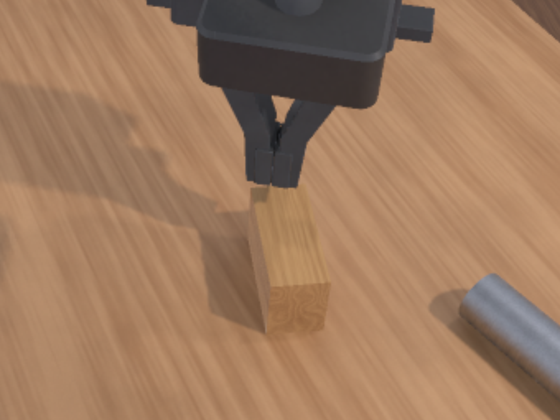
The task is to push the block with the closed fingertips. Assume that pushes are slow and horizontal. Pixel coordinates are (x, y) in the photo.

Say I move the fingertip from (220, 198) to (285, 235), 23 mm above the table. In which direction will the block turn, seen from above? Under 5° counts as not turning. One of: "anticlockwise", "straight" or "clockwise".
clockwise
